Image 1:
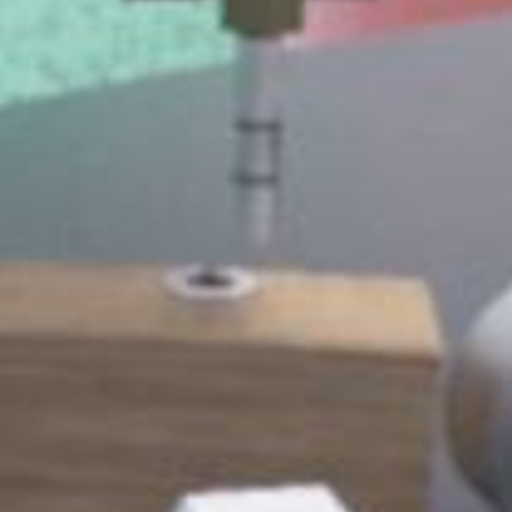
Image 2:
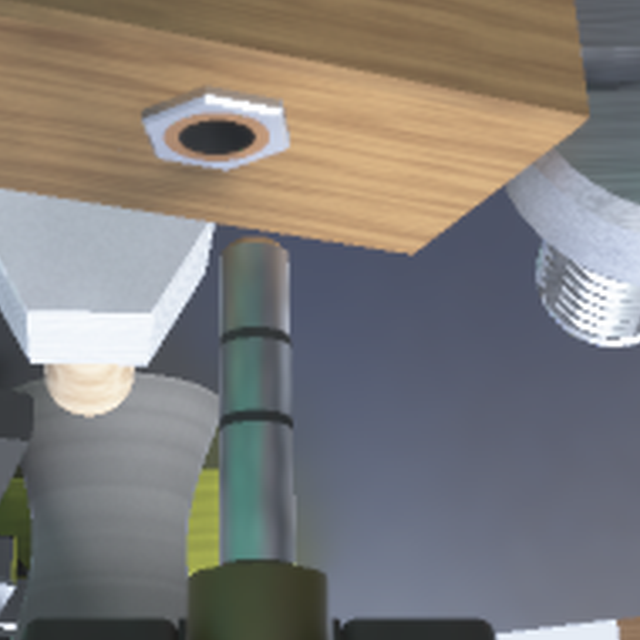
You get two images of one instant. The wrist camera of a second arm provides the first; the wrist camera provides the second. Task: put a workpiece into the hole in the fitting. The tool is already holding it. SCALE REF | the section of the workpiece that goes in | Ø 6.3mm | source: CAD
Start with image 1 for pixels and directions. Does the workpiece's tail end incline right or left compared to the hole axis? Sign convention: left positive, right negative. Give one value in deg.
0
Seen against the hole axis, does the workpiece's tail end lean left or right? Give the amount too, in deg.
0 degrees
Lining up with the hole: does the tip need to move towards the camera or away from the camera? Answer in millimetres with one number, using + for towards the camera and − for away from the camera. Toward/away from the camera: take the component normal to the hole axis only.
-5.8
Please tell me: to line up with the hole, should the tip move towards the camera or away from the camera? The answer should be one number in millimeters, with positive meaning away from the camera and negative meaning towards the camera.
5.8
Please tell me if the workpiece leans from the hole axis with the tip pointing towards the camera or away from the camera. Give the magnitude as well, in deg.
0 degrees
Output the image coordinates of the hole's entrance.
(211, 280)
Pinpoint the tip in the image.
(253, 242)
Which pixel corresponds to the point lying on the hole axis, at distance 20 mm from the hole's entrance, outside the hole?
(216, 144)
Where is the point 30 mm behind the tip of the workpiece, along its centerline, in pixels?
(260, 29)
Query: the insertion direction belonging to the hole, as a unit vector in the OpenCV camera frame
[-0.04, 0.91, 0.41]
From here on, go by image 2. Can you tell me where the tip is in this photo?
(254, 246)
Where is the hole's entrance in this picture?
(216, 137)
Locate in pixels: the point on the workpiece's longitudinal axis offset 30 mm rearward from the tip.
(257, 578)
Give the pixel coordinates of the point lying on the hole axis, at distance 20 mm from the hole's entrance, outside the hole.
(218, 348)
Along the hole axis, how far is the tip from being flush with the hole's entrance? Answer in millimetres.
7.5 mm
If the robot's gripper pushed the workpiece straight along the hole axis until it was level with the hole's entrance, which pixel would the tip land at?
(252, 173)
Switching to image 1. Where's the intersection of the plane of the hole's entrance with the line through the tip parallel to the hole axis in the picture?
(251, 293)
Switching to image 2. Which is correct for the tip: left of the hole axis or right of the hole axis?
Right
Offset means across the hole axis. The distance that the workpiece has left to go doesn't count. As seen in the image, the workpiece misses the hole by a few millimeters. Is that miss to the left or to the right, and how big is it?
To the right, 3.2 mm
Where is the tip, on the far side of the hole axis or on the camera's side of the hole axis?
Far side
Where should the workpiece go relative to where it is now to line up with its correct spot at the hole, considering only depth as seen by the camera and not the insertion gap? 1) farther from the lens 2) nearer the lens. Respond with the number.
2
